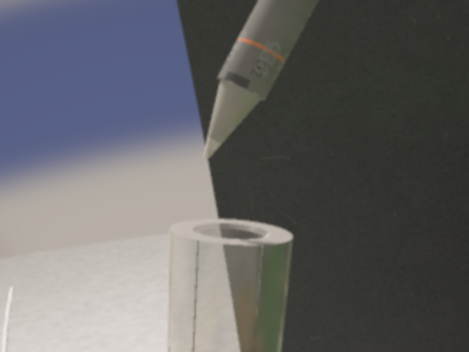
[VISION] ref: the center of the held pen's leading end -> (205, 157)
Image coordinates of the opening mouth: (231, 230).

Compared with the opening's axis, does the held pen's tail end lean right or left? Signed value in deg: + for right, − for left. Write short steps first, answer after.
Leading end at (205, 157)
20 mm back along its center line: (270, 34)
If it were straight, that would be at (211, 17)
The difference has a component of 59.3 px right
At about 7.45 px/mm, that's 59.3 / 7.45 = 8.0 mm
Its tail end leans asin(8.0 / 20) = 24° that way, so its leading end points left
Final answer: 24
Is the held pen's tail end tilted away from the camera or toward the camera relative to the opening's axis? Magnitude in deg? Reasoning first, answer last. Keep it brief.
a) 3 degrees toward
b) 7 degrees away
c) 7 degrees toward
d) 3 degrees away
If it were straight, the held pen would be seen about 85° from end-on
It's seen about 88° from end-on
Its tail end leans 88 - 85 = 3° away from the camera, so its leading end points toward the camera
Final answer: d
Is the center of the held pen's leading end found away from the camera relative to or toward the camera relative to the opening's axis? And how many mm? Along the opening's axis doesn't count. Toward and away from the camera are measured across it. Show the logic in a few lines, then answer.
Leading end at (205, 157), opening at (231, 230)
Gap along the axis ≈ 10.8 mm
Pushed straight in, it lands at (202, 231)
Its miss has a component of 2.2 px toward the camera
Scale that way ≈ 1.39 px/mm
Offset = 2.2 / 1.39 = 1.6 mm
Final answer: Toward, 1.6 mm
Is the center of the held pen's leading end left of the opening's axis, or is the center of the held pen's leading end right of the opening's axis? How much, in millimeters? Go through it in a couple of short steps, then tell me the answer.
Leading end at (205, 157), opening at (231, 230)
Gap along the axis ≈ 10.8 mm
Pushed straight in, it lands at (202, 231)
Its miss has a component of 28.6 px left
Scale that way ≈ 6.93 px/mm
Offset = 28.6 / 6.93 = 4.1 mm
Final answer: Left, 4.1 mm
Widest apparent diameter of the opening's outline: 66 px
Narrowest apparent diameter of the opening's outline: 13 px
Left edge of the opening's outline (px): (198, 228)
